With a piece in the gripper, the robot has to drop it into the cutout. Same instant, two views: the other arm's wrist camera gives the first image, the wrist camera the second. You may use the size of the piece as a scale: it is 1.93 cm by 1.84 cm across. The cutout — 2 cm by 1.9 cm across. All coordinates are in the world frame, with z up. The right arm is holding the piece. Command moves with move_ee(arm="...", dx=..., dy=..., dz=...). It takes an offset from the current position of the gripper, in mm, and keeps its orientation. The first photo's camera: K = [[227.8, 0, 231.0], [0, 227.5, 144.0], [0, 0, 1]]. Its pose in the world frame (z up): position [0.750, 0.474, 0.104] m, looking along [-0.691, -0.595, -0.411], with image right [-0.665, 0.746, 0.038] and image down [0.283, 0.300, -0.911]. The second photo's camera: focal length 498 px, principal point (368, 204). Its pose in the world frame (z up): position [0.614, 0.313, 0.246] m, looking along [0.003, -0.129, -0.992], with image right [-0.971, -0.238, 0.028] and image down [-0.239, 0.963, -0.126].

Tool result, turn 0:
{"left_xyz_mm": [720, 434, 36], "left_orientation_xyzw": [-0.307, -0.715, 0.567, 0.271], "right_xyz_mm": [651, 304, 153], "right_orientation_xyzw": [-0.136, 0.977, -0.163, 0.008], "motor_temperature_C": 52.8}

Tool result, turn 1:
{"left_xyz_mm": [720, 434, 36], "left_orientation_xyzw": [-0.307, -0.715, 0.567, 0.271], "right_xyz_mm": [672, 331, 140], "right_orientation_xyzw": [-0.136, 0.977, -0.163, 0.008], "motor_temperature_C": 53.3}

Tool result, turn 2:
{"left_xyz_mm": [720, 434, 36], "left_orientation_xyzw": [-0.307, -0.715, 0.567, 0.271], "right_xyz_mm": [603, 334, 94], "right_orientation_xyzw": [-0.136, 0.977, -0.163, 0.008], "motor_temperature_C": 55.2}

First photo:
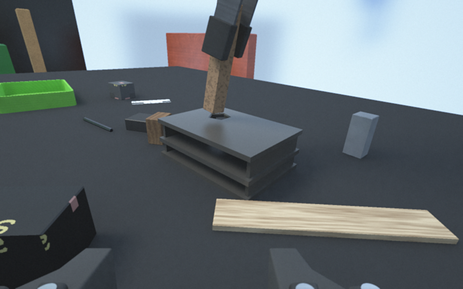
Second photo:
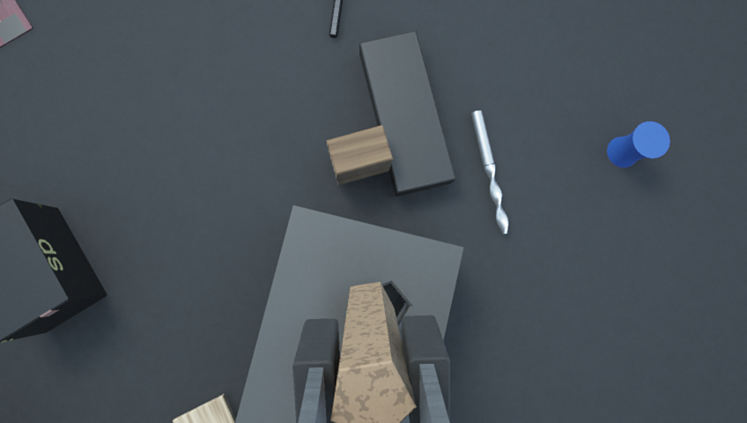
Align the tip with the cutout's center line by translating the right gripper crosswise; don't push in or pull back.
move_ee(arm="right", dx=-7, dy=1, dz=0)

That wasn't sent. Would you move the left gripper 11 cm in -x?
move_ee(arm="left", dx=-110, dy=0, dz=0)

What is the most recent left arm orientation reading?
[-0.307, -0.715, 0.567, 0.271]
